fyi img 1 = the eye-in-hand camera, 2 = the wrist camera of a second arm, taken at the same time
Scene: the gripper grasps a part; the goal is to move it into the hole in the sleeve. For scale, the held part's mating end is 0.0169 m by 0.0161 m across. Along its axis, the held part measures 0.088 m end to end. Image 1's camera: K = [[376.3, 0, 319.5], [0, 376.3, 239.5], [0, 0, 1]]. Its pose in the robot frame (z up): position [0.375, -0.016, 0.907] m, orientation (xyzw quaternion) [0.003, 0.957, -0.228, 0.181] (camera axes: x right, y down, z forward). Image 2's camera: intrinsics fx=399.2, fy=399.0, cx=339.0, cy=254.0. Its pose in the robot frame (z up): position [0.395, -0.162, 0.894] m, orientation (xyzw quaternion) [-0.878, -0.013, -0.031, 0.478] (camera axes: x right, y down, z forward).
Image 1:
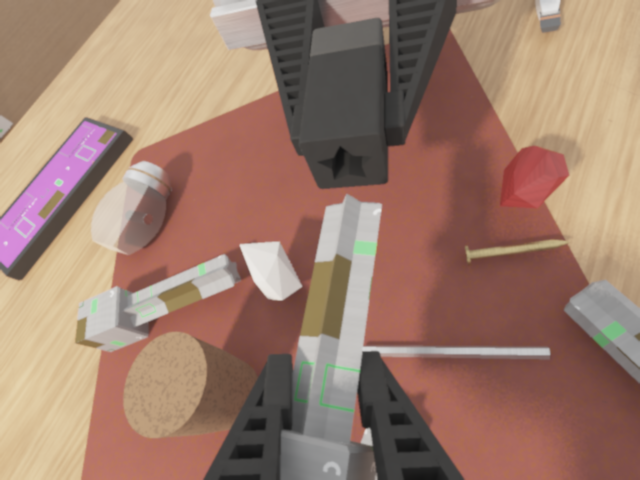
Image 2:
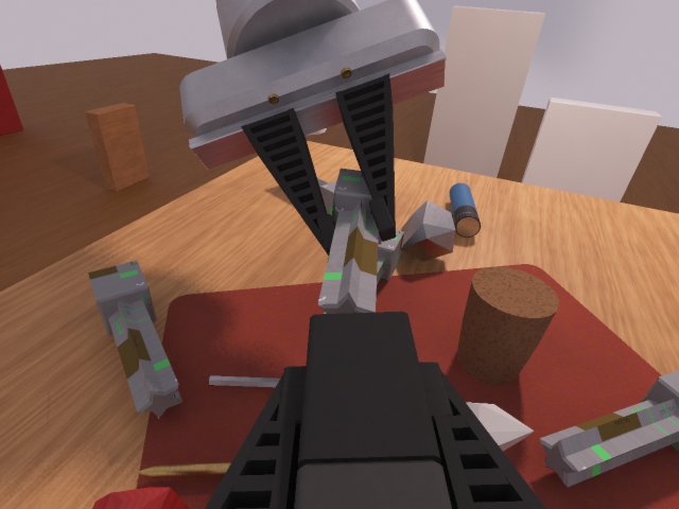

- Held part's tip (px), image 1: (356, 207)
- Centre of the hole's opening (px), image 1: (345, 164)
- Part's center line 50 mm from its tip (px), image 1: (327, 386)
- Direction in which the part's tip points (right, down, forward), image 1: [0.18, -0.90, 0.41]
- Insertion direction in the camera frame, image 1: [0.08, -0.90, 0.44]
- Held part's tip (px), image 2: (345, 317)
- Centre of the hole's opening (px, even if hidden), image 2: (359, 348)
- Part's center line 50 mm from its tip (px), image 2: (356, 232)
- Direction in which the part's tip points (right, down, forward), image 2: [-0.10, 0.54, -0.83]
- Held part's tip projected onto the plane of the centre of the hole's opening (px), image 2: (346, 354)
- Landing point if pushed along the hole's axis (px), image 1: (357, 168)
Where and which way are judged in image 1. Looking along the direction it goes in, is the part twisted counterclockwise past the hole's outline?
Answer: Yes.
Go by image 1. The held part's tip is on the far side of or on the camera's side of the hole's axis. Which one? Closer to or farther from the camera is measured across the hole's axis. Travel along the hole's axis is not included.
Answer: Far side
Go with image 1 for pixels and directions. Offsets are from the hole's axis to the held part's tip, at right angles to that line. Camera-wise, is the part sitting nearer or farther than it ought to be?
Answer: farther
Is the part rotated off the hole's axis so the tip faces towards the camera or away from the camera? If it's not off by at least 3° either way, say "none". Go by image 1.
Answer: none
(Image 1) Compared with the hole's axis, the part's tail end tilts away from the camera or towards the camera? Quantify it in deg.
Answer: Away, 1°
